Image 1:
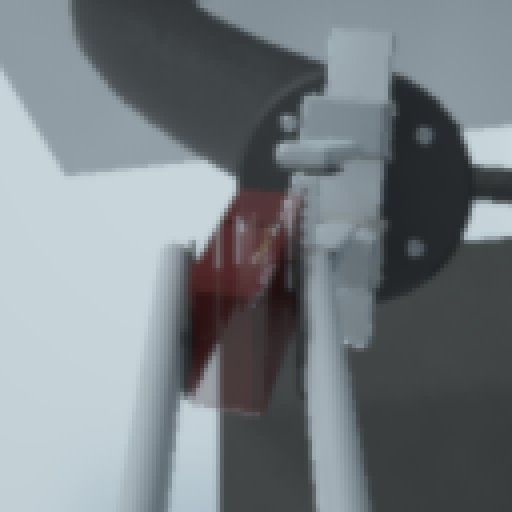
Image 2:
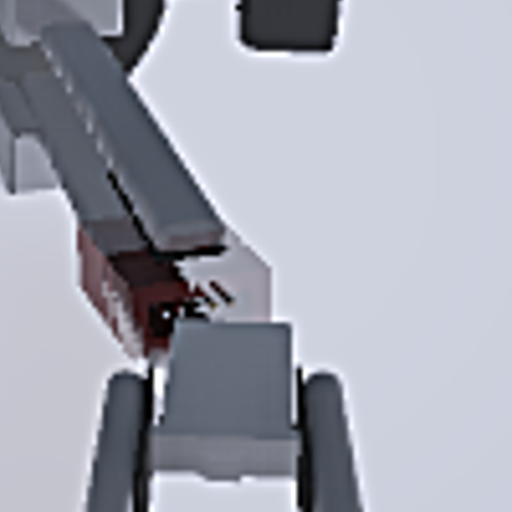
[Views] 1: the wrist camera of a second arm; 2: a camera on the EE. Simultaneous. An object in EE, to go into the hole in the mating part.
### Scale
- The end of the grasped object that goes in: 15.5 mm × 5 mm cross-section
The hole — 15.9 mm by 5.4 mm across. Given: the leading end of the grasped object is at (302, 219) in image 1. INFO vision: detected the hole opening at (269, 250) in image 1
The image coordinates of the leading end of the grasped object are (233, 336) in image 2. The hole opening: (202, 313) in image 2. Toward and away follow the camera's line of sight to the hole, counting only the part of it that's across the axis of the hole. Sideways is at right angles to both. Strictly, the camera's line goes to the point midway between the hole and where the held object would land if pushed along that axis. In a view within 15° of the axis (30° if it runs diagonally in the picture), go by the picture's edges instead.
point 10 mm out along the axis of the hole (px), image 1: (281, 223)
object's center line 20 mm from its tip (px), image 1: (303, 214)
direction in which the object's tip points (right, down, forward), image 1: [-0.05, -0.08, -1.00]
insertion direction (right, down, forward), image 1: [-0.22, 0.32, -0.92]
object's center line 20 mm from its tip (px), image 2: (225, 431)
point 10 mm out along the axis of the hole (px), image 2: (228, 342)
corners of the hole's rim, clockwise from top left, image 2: (149, 304), (254, 288), (254, 322), (150, 339)
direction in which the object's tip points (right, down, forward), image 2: [0.07, -0.43, 0.90]
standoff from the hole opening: 14.3 mm
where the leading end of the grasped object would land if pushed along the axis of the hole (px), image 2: (196, 295)
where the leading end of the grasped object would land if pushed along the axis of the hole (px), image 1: (287, 257)

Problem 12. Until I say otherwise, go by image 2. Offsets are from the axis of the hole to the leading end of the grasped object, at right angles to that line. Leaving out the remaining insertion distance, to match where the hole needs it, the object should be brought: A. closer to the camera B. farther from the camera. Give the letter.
B

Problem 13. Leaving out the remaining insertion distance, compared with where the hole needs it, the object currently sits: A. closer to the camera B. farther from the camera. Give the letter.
A

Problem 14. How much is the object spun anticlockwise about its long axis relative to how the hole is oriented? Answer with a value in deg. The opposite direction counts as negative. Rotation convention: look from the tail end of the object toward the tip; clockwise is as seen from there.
1

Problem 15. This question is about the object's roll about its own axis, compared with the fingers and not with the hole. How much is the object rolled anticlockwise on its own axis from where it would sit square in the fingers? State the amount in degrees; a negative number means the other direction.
0

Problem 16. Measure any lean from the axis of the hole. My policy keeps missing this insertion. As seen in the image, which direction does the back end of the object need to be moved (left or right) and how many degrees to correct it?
Right, 24 degrees

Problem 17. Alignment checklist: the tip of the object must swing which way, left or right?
left
